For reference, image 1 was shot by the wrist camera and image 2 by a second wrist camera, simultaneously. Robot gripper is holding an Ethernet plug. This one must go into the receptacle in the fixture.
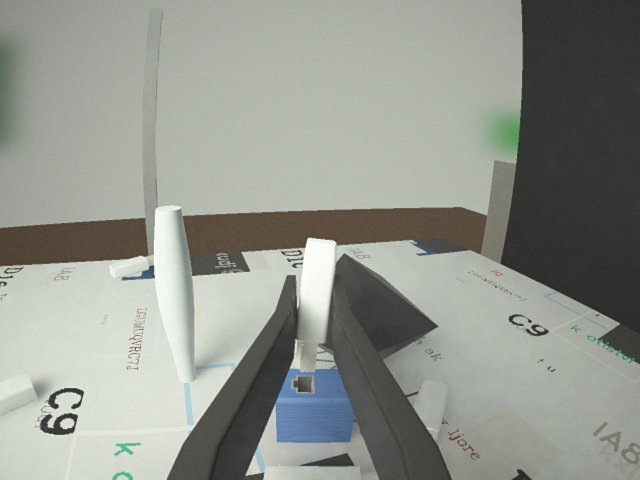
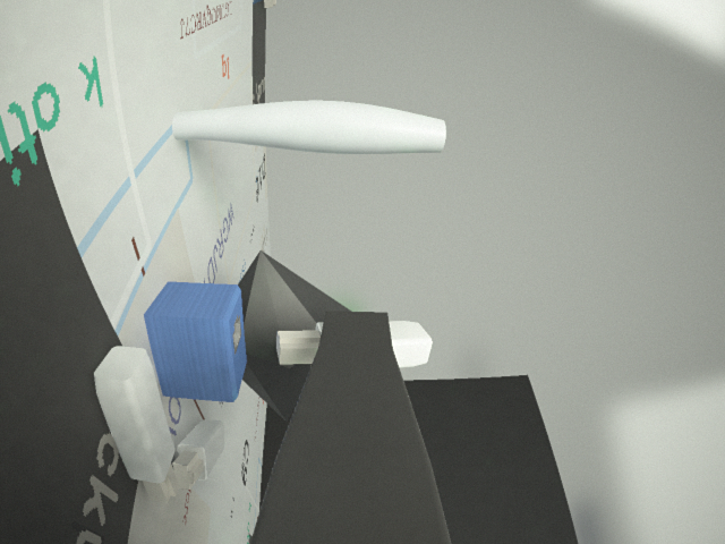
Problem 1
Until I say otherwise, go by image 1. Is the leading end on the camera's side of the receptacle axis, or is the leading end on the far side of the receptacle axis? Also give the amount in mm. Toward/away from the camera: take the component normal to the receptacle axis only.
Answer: 6.3 mm to the camera's side
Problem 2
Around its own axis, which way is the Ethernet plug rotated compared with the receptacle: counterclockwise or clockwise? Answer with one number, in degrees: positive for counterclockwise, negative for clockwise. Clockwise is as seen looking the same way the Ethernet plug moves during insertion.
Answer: -3
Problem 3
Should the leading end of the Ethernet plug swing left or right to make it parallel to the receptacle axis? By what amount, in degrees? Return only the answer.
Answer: 4° right
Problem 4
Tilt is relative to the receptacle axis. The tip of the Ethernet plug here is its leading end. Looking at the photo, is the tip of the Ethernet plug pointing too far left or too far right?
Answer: It's pointing too far left.
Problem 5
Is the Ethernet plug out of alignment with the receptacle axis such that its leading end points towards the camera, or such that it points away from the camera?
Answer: Towards
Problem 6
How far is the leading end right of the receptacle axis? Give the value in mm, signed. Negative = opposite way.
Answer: +0.6
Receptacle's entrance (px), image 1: (305, 384)
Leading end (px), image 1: (307, 366)
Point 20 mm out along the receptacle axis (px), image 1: (306, 351)
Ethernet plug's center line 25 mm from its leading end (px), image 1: (313, 314)
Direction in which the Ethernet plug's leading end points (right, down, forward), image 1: [-0.11, 0.99, 0.08]
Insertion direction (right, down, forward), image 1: [-0.05, 0.96, 0.28]
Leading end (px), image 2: (278, 347)
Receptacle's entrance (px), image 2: (237, 334)
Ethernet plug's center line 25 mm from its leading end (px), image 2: (345, 346)
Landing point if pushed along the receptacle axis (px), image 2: (234, 345)
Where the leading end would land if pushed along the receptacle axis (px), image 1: (306, 392)
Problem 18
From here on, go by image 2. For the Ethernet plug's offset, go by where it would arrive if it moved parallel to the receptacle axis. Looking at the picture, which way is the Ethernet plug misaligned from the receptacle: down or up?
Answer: Down
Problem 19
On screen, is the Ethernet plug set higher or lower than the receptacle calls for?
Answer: lower
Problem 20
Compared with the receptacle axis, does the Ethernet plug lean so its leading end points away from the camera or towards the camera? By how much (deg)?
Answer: 12° towards
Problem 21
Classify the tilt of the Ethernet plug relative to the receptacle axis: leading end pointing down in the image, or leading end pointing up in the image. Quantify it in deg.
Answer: 3° down
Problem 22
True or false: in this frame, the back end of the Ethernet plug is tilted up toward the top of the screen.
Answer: True
